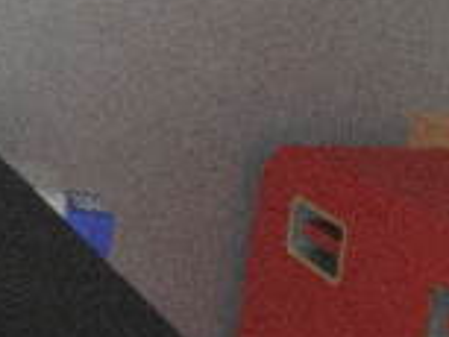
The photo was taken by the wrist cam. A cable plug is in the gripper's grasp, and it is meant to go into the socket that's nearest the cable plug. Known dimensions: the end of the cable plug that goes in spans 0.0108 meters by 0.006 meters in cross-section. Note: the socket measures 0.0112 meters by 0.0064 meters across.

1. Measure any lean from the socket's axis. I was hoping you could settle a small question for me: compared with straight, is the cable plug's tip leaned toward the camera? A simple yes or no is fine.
Yes
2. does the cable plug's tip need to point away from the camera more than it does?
yes
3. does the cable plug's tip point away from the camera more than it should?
no
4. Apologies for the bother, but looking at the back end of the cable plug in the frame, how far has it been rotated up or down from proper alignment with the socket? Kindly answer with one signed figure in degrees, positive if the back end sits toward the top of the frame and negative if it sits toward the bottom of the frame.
+8°
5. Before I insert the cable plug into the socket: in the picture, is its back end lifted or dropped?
Lifted
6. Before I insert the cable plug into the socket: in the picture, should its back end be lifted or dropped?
Dropped
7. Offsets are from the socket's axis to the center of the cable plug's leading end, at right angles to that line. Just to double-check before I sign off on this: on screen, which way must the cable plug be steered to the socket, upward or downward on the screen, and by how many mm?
Downward, 0.7 mm
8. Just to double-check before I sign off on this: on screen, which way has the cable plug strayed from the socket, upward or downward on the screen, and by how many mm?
Upward, 0.7 mm
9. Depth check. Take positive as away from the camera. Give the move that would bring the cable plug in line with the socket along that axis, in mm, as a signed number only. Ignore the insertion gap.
+2.1
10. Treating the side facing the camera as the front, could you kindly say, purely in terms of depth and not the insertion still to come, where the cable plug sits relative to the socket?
In front of it
